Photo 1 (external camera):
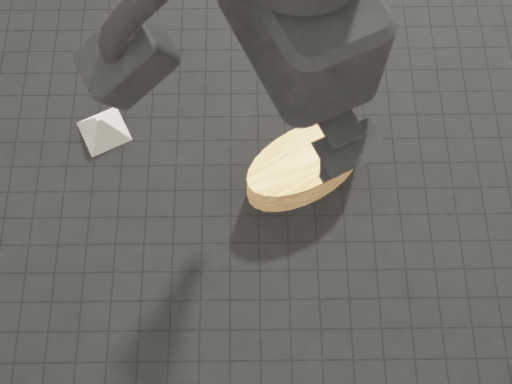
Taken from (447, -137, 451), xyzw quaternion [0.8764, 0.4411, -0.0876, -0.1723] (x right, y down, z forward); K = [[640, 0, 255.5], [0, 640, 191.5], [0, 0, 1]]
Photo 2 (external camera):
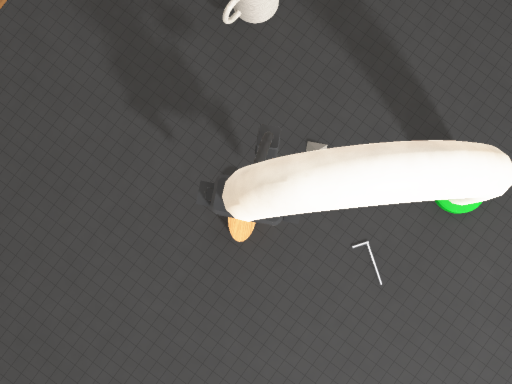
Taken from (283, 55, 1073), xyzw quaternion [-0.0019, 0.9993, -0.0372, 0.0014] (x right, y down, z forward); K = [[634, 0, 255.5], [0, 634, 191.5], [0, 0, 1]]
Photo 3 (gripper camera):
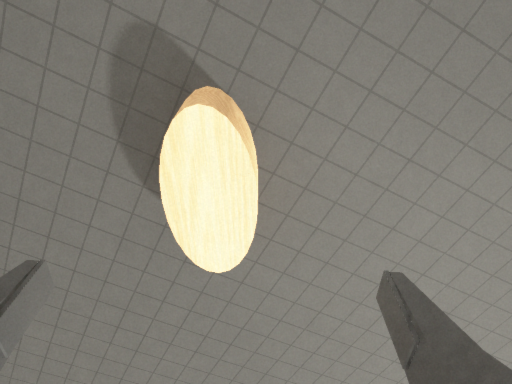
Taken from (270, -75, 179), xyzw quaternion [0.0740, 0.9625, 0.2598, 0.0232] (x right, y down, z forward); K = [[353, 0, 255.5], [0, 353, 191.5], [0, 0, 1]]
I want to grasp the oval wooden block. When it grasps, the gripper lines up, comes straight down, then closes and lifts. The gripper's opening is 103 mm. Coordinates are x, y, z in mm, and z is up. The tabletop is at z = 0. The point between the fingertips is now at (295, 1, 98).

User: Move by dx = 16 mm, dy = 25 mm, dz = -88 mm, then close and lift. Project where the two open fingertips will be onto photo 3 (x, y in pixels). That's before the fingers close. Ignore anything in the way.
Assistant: (122, 199) and (304, 205)

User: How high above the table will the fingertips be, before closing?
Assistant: 10 mm

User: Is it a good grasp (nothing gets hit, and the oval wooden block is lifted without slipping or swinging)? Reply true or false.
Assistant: true

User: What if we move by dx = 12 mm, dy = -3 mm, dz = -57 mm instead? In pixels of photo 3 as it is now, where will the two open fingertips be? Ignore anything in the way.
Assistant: (88, 183) and (316, 191)

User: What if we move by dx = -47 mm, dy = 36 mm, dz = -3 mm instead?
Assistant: (223, 326) and (507, 335)

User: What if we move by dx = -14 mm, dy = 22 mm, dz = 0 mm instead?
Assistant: (117, 316) and (418, 325)
